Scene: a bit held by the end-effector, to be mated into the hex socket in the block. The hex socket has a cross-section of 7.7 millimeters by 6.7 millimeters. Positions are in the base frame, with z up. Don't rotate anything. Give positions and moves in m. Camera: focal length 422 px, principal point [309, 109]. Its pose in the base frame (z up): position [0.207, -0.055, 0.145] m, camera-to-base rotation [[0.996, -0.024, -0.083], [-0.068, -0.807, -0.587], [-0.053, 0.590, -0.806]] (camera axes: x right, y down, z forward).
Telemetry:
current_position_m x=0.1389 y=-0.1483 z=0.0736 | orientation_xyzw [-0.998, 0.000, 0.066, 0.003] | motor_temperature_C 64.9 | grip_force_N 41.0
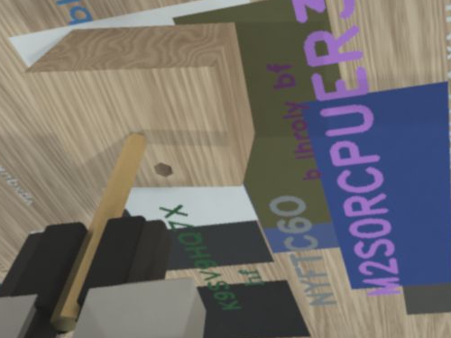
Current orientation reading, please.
[-0.998, 0.000, 0.066, 0.003]
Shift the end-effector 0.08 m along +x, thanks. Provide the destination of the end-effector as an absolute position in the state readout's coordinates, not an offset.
x=0.2189 y=-0.1483 z=0.0736
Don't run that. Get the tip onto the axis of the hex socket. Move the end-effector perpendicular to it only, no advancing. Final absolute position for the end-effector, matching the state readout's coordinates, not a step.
x=0.1431 y=-0.1648 z=0.0736
